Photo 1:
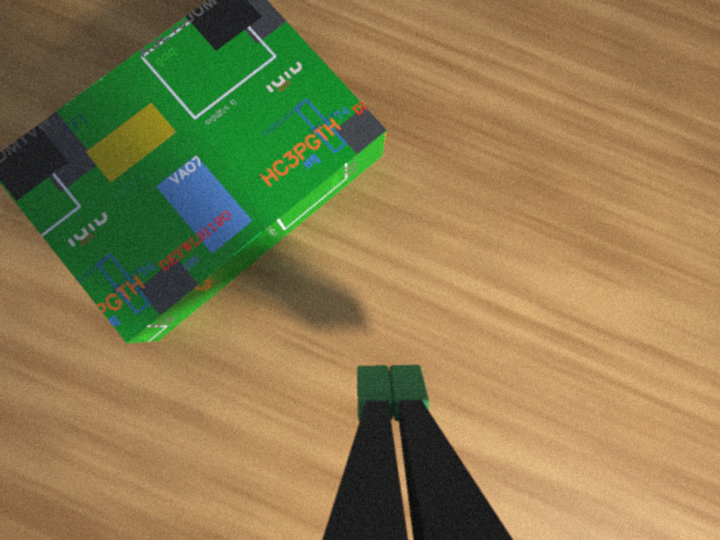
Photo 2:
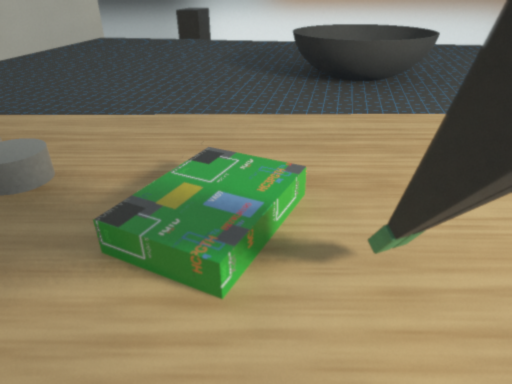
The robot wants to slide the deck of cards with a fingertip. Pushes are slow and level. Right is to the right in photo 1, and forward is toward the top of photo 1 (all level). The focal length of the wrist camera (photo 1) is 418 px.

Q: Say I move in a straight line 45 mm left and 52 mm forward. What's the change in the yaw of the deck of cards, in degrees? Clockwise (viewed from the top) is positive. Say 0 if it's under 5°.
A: 0
